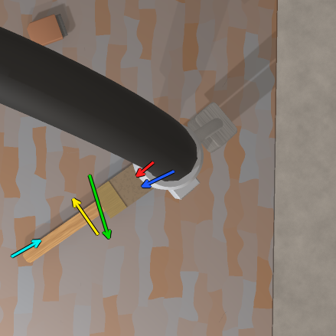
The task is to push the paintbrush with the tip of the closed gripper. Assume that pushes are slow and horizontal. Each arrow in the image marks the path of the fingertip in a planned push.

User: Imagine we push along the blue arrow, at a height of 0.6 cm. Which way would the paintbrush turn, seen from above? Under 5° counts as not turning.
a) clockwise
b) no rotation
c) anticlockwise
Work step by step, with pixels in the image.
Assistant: The push goes from [173, 171] to [143, 186].
In the image, it goes mostly left.
The center of mass is at [97, 208].
The push's line passes through the center of mass.
Pushing left, through the center of mass, slides it with almost no turn.
Answer: b
